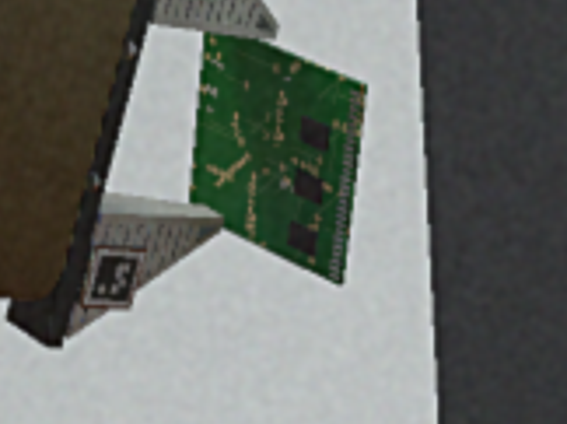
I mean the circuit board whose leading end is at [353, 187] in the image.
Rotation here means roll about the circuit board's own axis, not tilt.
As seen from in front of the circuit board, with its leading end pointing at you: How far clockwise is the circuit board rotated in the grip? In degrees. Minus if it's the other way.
-10.5

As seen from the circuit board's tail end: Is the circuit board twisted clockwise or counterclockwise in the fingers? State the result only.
Clockwise

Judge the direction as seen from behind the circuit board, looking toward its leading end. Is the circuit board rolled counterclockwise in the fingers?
No

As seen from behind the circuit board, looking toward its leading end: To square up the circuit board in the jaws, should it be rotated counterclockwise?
Yes
